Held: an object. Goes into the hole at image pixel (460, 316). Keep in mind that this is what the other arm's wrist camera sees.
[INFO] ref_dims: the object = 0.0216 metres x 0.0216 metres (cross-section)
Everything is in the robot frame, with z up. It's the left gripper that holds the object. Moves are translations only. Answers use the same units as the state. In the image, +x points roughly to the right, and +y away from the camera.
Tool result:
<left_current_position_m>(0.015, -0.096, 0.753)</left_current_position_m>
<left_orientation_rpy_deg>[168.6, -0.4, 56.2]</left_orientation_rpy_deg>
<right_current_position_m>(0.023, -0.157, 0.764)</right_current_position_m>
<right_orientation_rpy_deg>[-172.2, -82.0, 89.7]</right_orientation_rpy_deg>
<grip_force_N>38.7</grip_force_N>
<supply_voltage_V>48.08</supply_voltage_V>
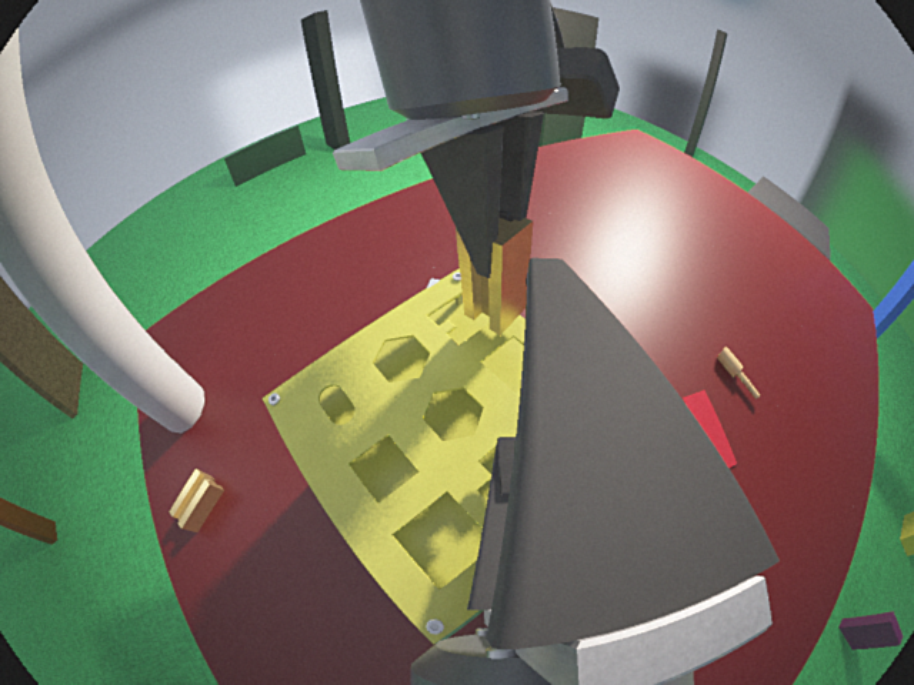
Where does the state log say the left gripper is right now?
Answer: (0.015, -0.096, 0.753)

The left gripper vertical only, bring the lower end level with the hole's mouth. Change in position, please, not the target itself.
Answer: (0.000, 0.000, -0.007)

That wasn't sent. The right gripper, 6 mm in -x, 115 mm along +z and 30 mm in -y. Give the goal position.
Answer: (0.017, -0.187, 0.879)
